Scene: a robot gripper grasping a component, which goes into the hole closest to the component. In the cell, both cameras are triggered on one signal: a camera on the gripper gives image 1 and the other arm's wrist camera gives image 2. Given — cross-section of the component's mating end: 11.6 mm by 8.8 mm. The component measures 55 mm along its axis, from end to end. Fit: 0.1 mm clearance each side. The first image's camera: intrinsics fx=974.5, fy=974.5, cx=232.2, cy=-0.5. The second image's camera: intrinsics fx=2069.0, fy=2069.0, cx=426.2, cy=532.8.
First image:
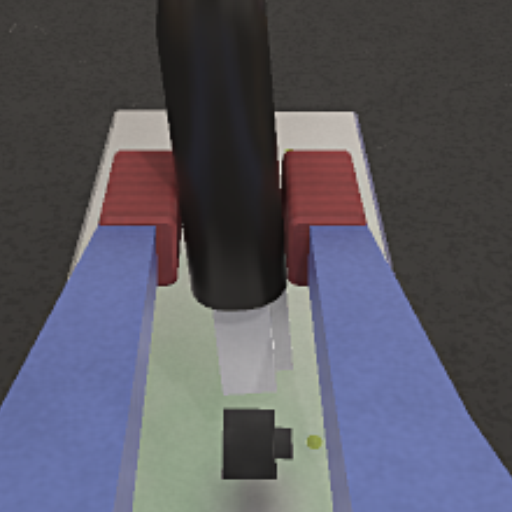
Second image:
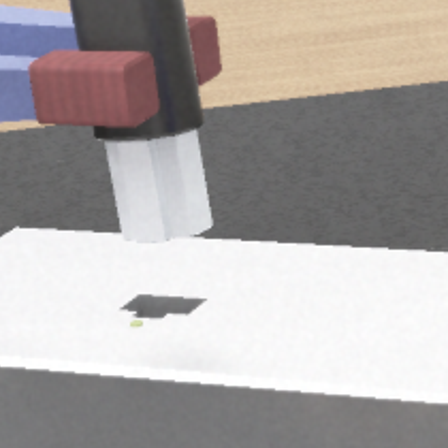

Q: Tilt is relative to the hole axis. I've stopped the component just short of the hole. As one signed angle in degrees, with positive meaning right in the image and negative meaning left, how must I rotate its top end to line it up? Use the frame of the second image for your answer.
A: 2°
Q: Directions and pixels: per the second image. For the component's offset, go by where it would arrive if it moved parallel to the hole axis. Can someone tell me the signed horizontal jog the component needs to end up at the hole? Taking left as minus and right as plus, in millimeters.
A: -2.2 mm
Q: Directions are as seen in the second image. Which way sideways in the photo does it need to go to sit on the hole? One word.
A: left
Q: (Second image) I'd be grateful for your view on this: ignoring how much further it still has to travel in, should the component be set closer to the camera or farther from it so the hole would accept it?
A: farther
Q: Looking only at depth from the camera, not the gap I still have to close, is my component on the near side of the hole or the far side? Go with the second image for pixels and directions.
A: It's on the near side.
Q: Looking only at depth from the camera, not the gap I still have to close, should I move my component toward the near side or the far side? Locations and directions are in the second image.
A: Toward the far side.
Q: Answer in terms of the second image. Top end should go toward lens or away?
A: toward
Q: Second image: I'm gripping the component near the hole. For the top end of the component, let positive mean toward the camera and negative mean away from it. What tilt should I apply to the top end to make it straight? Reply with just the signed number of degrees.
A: 7
